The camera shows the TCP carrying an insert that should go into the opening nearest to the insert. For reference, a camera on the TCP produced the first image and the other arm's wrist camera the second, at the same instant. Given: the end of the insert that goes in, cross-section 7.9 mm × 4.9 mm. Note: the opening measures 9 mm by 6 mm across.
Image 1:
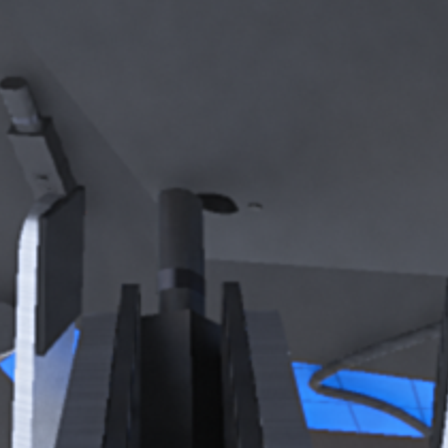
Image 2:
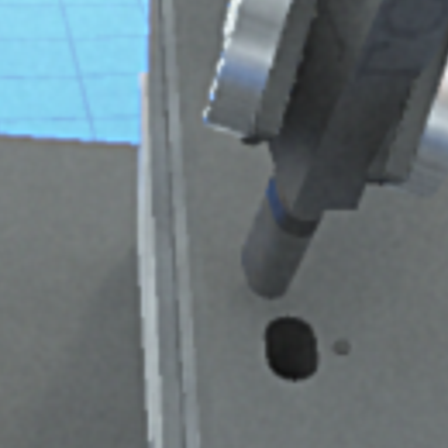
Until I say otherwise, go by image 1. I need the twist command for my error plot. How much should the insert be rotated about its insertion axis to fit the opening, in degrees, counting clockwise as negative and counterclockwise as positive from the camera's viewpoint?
-11°
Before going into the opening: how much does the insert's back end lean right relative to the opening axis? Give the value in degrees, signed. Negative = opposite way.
9
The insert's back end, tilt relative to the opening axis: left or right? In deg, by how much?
right, 9°
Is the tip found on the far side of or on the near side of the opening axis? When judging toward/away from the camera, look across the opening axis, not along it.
near side
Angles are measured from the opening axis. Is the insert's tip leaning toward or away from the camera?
It's leaning away from the camera.
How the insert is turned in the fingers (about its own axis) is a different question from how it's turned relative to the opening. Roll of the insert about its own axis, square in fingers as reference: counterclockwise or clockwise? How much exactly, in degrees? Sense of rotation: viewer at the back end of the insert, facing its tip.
counterclockwise, 26°
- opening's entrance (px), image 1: (216, 203)
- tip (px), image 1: (180, 197)
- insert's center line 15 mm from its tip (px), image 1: (182, 310)
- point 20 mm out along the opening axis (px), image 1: (197, 347)
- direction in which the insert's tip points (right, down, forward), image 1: [-0.02, -0.85, 0.52]
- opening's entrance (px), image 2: (291, 348)
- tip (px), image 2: (263, 272)
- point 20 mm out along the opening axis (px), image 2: (320, 226)
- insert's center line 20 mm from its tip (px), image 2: (320, 142)
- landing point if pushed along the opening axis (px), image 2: (261, 286)
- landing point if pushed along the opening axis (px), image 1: (182, 180)
